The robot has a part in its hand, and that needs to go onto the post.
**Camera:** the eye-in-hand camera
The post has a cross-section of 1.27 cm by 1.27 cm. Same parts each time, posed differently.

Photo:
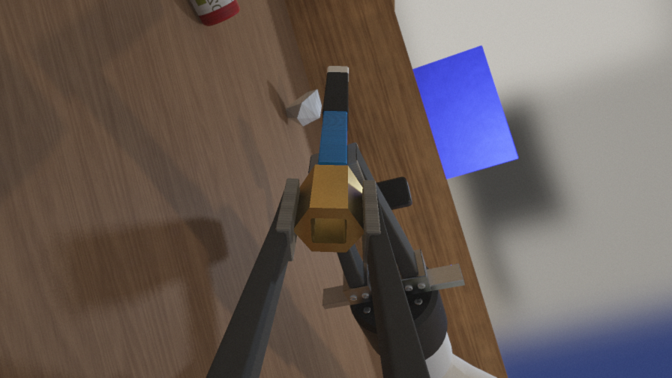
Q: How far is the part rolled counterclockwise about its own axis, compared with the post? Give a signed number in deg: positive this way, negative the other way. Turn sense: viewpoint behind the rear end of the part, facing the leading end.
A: 0

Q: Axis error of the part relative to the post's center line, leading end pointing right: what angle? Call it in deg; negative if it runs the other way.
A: 0

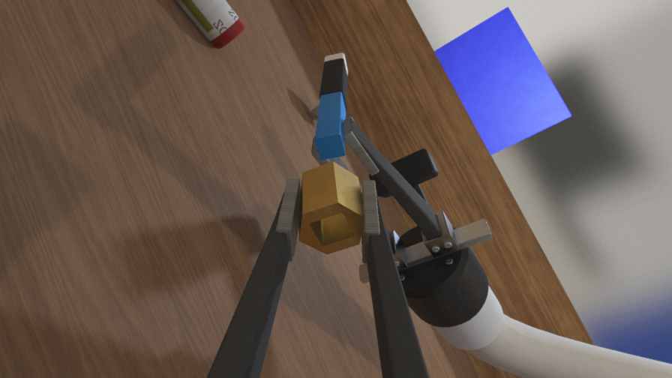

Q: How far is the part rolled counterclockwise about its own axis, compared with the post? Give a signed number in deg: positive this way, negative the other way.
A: +8

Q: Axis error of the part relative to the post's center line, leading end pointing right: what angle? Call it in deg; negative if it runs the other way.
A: -6

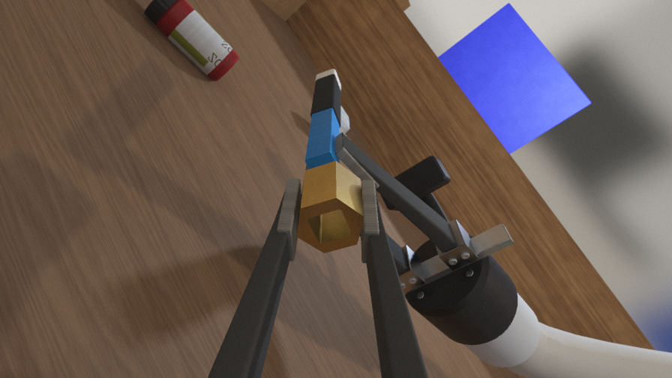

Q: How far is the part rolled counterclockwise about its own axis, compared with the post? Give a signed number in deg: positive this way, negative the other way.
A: 0

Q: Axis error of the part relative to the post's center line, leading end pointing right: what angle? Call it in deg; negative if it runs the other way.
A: -1

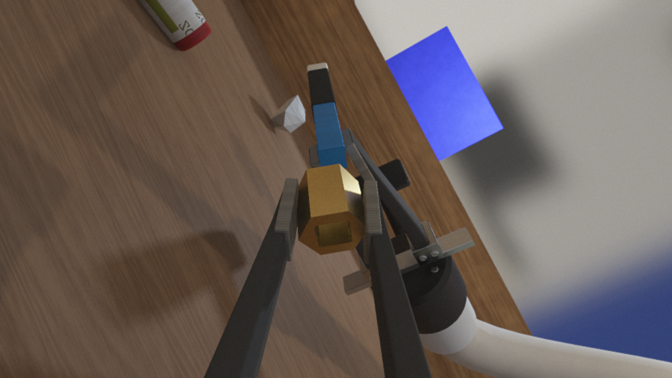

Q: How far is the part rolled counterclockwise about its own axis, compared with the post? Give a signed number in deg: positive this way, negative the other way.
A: 0

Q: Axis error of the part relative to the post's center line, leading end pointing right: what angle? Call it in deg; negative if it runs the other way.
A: 0

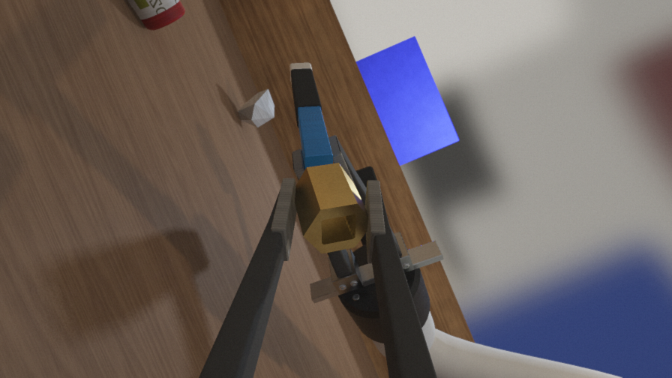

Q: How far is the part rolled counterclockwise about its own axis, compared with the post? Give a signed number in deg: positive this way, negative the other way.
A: 0

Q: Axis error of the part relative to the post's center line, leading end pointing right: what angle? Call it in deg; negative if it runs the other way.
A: -6

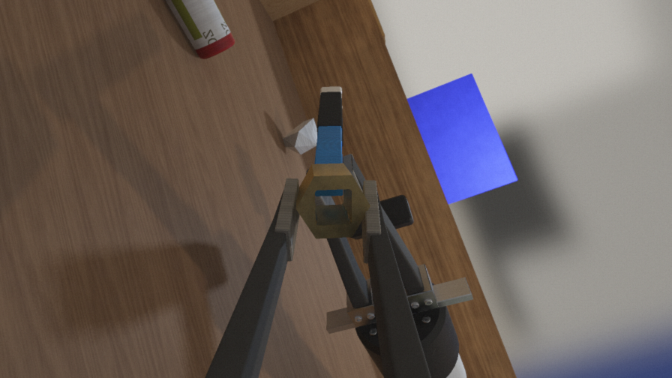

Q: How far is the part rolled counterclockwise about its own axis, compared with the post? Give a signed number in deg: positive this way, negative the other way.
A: -2

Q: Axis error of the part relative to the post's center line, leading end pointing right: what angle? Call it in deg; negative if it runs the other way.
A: -5

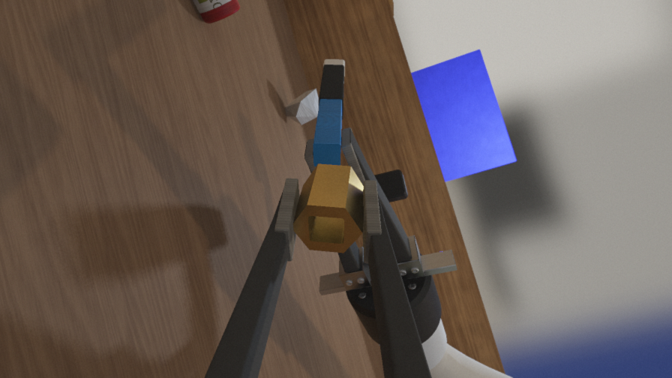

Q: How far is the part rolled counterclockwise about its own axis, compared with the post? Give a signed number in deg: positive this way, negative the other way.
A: 0

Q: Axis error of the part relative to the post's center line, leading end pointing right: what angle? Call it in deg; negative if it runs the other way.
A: +5

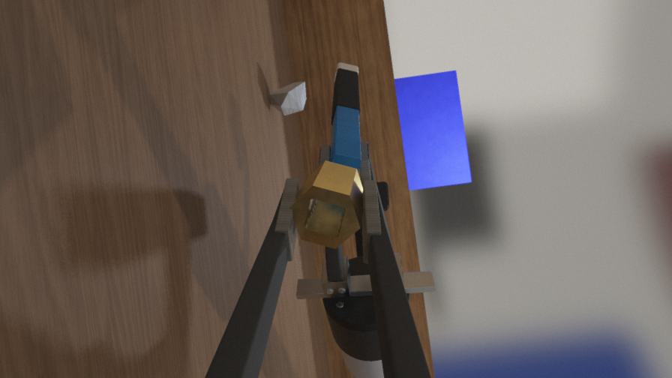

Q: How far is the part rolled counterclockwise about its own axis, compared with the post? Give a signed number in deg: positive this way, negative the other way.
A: +1

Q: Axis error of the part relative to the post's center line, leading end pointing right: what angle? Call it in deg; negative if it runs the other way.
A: +7
